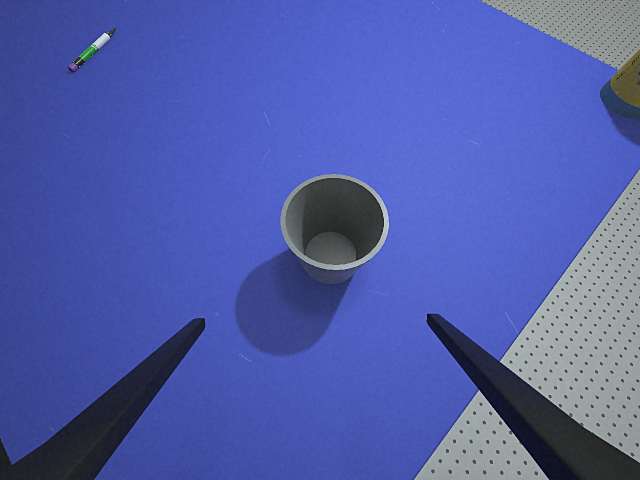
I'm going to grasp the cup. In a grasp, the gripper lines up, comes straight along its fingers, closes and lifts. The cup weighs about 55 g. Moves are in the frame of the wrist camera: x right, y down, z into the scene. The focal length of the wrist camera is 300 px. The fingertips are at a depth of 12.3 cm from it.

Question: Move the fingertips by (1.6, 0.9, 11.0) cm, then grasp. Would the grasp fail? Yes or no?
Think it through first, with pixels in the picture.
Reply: Open fingertips: (280, 295) and (397, 292)
Their height above the table: 3.5 cm
Way in: clear.
Between the pads: nothing. They close 1.1 cm to the side of it.
Answer: Yes

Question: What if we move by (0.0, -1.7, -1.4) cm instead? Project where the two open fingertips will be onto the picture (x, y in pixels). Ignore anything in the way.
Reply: (190, 287) and (440, 282)

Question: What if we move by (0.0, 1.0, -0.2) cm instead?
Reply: (203, 348) and (428, 343)

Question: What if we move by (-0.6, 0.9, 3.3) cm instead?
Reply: (218, 323) and (393, 319)

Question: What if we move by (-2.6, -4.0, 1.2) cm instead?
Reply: (156, 226) and (359, 223)

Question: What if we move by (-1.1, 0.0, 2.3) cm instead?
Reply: (201, 309) and (388, 305)

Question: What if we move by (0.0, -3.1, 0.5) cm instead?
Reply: (209, 246) and (423, 242)

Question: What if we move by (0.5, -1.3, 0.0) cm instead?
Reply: (217, 291) and (439, 287)

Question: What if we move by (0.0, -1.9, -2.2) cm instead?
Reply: (179, 283) and (450, 278)
